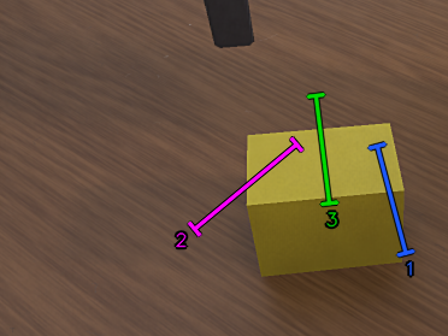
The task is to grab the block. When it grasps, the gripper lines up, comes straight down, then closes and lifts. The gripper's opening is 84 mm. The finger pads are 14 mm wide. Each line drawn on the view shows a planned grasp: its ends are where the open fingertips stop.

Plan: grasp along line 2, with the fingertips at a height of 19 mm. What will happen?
It slips out as the fingers close.
